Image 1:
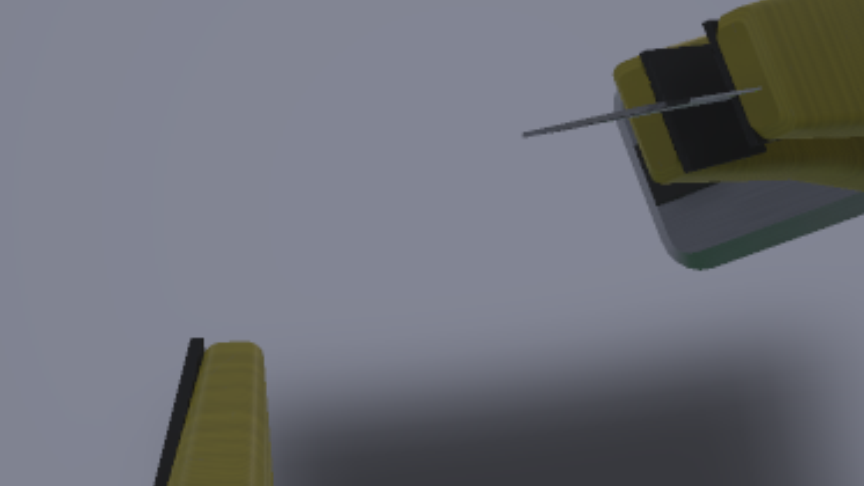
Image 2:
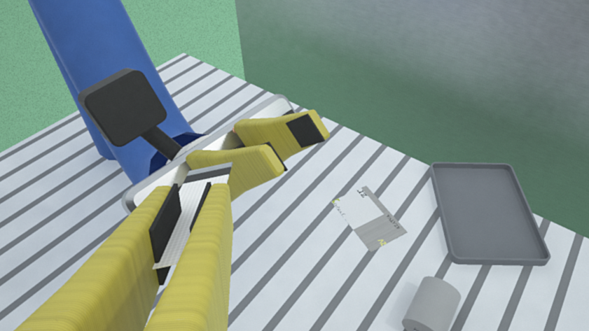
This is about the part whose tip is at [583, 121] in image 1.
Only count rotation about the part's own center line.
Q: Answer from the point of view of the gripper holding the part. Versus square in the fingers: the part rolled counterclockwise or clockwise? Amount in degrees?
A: counterclockwise, 10°

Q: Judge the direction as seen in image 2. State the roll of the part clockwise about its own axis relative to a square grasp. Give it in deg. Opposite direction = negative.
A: -10

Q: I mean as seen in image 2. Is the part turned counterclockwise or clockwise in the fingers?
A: counterclockwise
